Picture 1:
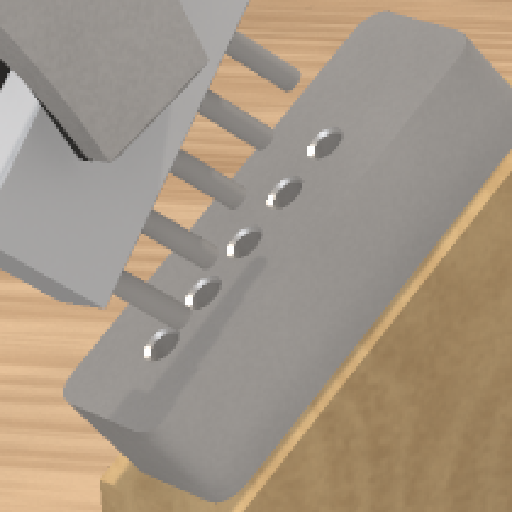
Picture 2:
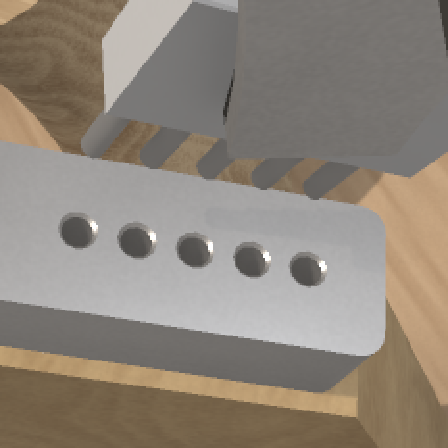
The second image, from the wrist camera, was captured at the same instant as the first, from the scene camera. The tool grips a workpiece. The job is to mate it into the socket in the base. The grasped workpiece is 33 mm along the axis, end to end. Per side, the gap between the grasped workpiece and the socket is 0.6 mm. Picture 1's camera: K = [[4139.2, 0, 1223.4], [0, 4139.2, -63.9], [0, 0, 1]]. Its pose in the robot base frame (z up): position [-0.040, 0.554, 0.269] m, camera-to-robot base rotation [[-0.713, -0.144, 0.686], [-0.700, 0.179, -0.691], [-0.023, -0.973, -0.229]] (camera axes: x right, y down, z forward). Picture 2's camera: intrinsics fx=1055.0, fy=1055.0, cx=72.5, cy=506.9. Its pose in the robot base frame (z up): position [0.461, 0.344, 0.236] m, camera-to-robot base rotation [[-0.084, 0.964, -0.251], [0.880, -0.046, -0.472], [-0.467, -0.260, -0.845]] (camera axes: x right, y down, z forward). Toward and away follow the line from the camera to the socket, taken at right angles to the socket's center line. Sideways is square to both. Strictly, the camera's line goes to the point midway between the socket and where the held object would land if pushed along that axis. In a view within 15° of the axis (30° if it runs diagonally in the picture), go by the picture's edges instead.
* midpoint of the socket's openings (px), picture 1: [244, 242]
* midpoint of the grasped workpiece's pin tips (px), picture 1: [237, 197]
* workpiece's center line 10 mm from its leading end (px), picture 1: [176, 161]
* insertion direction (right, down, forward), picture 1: [0.45, 0.65, 0.61]
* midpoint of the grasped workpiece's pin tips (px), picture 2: [207, 168]
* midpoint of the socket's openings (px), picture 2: [195, 250]
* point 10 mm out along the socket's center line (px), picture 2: [218, 212]
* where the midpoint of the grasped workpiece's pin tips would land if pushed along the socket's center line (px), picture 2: [187, 204]
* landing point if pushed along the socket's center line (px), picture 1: [281, 243]
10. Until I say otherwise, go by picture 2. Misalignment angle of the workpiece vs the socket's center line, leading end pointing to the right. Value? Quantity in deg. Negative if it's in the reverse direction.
-11
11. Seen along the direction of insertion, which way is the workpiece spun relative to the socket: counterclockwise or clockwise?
It's spun counterclockwise.
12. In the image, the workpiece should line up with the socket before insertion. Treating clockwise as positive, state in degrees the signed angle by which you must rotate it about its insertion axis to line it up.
+7°
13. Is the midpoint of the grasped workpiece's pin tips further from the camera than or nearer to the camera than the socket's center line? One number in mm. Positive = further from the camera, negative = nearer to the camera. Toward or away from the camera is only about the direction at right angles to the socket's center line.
5.4
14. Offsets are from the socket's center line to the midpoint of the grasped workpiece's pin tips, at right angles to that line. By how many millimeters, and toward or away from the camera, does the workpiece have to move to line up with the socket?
5.4 mm toward the camera.
